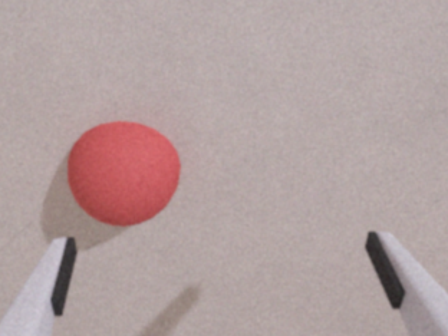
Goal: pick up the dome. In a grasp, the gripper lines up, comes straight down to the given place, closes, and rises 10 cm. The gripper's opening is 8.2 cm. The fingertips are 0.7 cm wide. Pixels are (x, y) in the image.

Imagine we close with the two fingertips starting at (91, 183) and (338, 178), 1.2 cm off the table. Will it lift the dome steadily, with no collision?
No.
